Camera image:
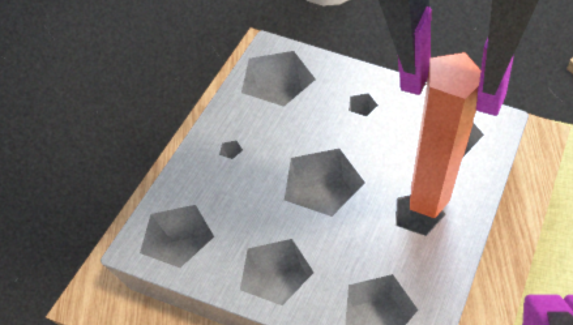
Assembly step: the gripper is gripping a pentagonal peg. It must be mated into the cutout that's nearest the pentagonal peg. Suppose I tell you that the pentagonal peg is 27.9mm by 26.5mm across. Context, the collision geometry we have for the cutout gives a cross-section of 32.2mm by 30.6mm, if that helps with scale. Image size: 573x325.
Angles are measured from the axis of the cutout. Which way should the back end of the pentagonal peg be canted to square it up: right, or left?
It should be canted left.
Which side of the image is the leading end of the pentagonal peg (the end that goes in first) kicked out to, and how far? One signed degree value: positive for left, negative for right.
2°
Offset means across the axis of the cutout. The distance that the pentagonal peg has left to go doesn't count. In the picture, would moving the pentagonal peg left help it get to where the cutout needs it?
Yes
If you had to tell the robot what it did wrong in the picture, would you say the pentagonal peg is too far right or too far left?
I'd say it's too far right.
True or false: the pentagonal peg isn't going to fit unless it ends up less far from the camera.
True
